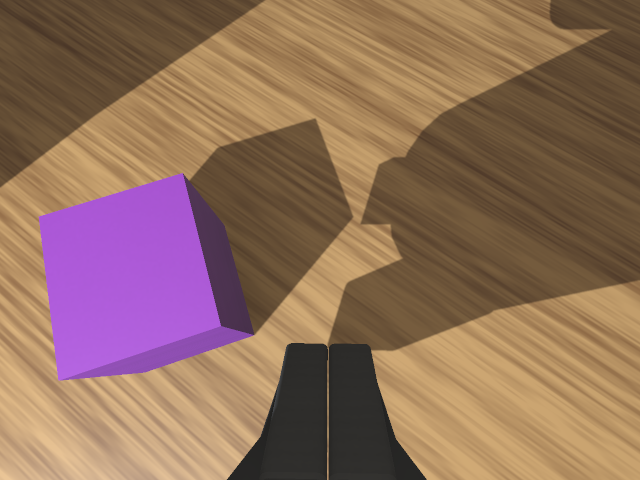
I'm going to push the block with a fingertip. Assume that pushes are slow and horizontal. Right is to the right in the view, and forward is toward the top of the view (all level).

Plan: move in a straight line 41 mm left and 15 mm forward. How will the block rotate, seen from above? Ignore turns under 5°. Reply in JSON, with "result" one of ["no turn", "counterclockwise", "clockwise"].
{"result": "clockwise"}

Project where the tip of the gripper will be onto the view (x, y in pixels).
(148, 301)

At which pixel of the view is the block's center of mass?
(161, 284)

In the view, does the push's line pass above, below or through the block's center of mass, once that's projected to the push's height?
Below it

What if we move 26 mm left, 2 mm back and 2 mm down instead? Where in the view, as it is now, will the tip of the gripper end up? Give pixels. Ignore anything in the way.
(211, 378)

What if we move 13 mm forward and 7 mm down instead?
(327, 310)
